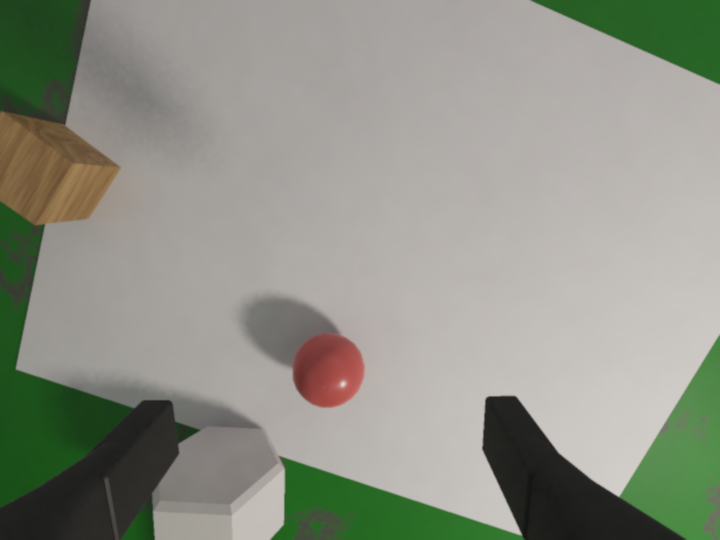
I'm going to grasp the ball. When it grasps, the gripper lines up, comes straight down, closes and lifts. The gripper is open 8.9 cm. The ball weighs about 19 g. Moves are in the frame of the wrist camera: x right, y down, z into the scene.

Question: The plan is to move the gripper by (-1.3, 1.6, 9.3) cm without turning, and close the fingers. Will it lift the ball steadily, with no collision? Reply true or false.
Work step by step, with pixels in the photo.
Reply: Open fingertips: (236, 384) and (401, 382)
Their height above the table: 2.3 cm
Way in: clear.
The fingers overlap it by 1.6 cm from their tips.
Width at the pads: 3.7 cm
Once gripped, the pads press on it about 10° from head-on.
Weight: about 19 g
Center of mass: (328, 369), 0.6 cm horizontally from the middle of where it's gripped
The pads can hold that.
Answer: true

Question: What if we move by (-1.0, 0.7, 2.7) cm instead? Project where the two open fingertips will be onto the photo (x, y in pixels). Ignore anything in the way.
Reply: (185, 414) and (431, 411)

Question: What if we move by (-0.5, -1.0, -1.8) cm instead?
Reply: (121, 417) and (485, 413)
